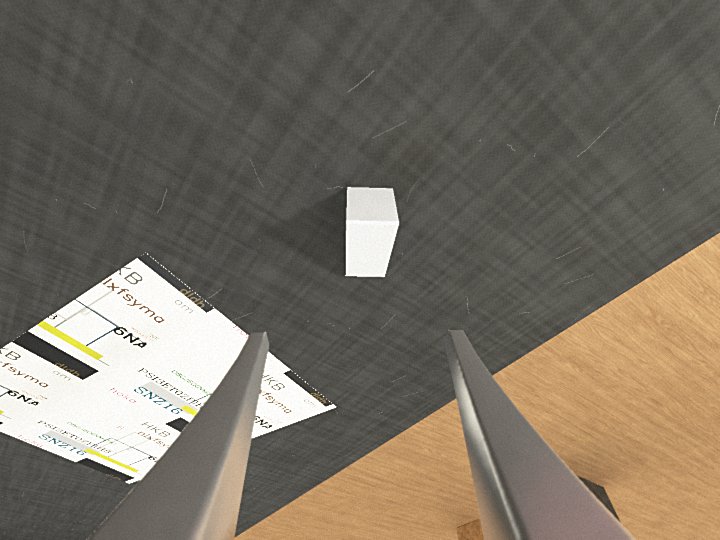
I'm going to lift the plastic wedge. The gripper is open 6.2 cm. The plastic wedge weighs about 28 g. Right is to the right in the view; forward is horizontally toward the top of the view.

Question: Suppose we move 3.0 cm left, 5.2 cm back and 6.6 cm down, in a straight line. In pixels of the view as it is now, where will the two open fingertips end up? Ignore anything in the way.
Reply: [249, 311] and [358, 310]

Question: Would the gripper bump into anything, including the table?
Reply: No.
